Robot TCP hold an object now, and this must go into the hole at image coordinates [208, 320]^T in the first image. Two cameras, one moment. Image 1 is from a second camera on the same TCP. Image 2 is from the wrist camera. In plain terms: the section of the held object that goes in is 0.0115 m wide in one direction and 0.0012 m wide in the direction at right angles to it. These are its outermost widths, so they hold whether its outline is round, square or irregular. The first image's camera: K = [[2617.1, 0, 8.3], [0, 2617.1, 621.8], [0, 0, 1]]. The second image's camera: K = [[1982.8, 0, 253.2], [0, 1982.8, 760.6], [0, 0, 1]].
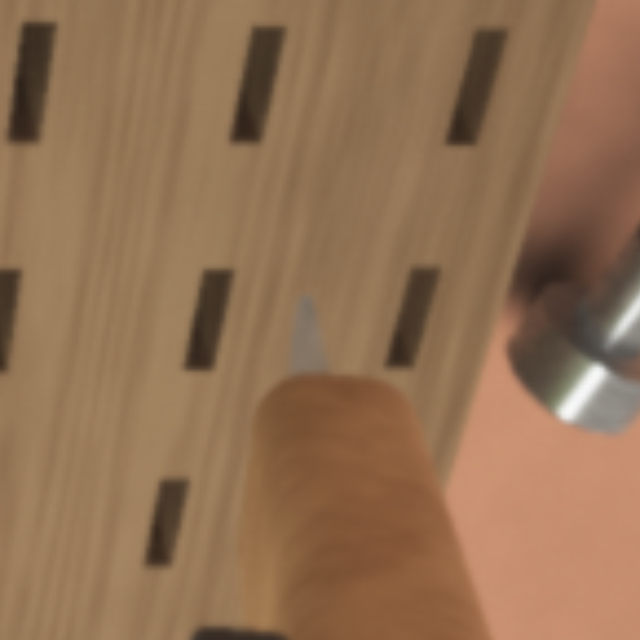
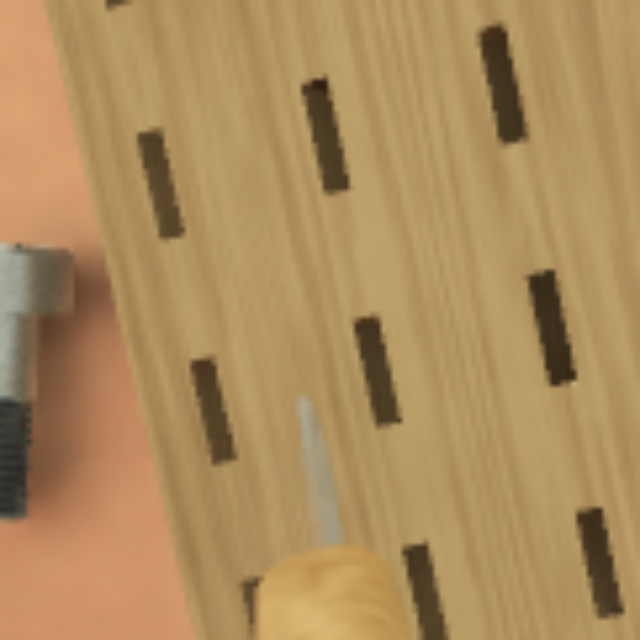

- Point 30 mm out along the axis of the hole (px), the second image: (305, 382)
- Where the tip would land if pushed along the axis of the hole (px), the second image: (327, 410)
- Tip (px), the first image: (295, 332)
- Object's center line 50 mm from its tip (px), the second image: (335, 605)
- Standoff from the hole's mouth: 6.4 mm
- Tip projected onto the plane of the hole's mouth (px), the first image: (281, 294)
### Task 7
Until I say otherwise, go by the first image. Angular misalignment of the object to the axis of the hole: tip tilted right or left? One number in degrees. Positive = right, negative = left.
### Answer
3
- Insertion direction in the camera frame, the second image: [0.33, -0.22, 0.92]
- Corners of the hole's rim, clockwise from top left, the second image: (352, 320), (378, 313), (401, 421), (375, 427)
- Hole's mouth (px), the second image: (376, 371)
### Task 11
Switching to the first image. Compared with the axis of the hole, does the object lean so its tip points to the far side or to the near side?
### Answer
Far side
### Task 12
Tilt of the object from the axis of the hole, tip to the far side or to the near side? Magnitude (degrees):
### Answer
Far side, 28°
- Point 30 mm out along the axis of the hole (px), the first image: (270, 509)
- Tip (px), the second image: (313, 413)
